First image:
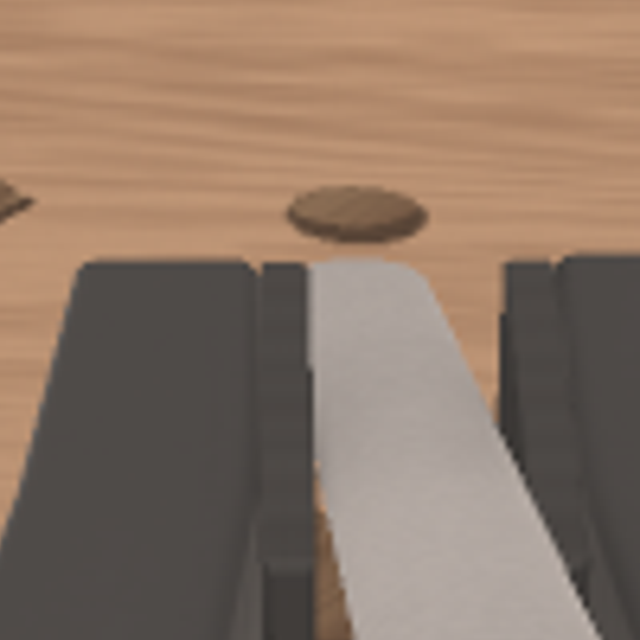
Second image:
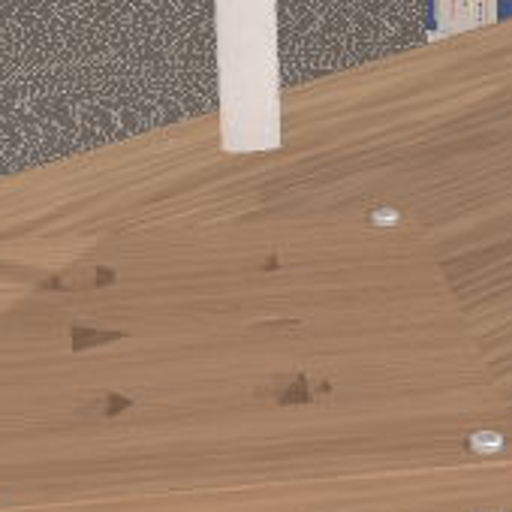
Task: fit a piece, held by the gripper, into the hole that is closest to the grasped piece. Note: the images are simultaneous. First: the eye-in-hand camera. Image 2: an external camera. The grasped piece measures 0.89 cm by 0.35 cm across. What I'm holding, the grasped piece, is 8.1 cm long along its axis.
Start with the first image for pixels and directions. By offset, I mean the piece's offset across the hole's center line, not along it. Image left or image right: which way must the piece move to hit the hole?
Image right

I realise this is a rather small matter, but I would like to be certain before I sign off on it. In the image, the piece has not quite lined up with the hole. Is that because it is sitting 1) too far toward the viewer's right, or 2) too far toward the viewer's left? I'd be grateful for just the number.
2

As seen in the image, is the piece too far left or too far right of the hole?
Too far left
